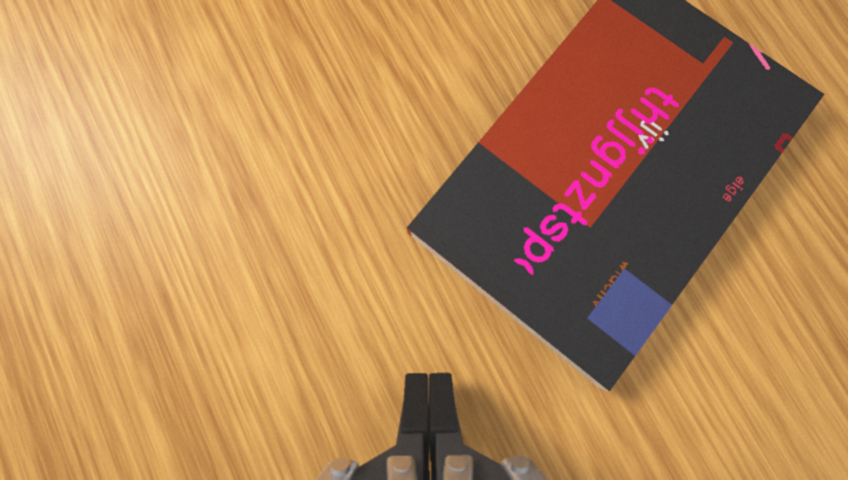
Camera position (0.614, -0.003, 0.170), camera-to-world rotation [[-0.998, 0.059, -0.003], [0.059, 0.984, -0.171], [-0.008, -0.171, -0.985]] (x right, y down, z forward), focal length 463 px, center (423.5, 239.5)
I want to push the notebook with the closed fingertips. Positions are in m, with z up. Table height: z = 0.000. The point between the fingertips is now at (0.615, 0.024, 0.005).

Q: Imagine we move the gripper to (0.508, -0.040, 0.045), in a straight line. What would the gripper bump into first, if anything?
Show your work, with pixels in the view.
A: Path of the gripper's tip: (428, 400) to (796, 163)
Height above the table: 0.005 m to 0.045 m
Nothing is in the way.
Answer: Nothing

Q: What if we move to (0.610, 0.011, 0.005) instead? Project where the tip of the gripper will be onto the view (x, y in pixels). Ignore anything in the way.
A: (440, 361)
